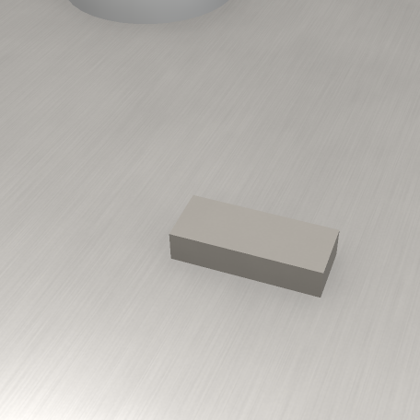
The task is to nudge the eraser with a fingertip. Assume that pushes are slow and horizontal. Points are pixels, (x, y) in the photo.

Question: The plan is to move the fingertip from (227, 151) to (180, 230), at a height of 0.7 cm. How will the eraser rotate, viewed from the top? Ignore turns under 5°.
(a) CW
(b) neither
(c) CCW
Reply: c

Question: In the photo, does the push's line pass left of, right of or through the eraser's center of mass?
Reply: Left of it

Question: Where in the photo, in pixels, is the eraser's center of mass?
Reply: (254, 244)

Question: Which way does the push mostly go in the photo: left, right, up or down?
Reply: down
